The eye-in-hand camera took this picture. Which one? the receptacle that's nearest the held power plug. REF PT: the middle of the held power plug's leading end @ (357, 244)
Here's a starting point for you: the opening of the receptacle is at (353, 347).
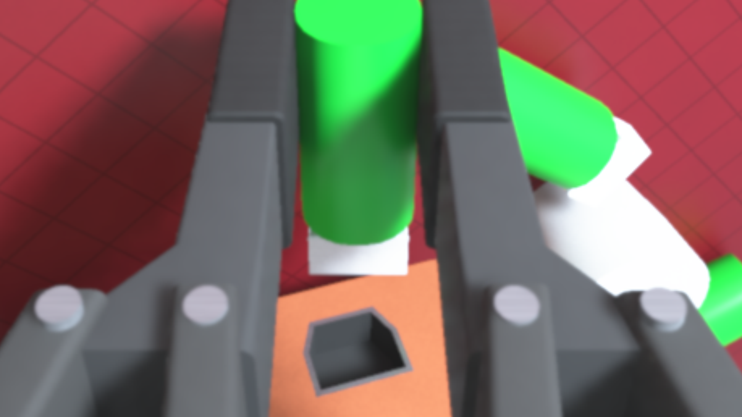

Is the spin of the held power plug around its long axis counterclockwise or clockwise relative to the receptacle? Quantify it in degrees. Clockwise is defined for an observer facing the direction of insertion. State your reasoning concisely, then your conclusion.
Across its tip, its midline runs from (311, 244) to (404, 244)
Matched to the receptacle, that would run from (312, 255) to (402, 233)
So it's rolled about 17° clockwise
Answer: clockwise, 17 degrees

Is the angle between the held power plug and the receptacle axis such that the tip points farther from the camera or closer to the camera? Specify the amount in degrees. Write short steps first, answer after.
Tip at (357, 244)
50 mm back along its center line: (358, 14)
If it were straight, that would be at (359, 17)
The difference has a component of 3.2 px farther from the camera
At about 4.0 px/mm, that's 3.2 / 4.0 = 0.8 mm
Its tail end leans asin(0.8 / 50) = 1° that way, so its tip points closer to the camera
Answer: closer, 1 degree

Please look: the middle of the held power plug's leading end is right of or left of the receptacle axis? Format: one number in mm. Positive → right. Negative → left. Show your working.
Tip at (357, 244), receptacle at (353, 347)
Gap along the axis ≈ 29.1 mm
Pushed straight in, it lands at (357, 345)
Its miss has a component of 4.1 px right
Scale that way ≈ 5.16 px/mm
Offset = 4.1 / 5.16 = 0.8 mm
Answer: 0.8
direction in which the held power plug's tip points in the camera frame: [0.00, 0.82, 0.57]
